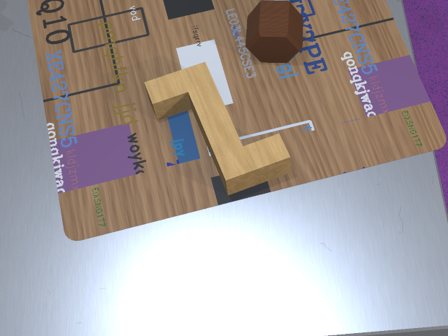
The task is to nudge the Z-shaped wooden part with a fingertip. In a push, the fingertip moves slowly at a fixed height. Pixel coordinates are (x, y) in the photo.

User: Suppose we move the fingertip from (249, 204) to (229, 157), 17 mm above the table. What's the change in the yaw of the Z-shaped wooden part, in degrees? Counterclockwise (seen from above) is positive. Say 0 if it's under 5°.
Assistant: 0
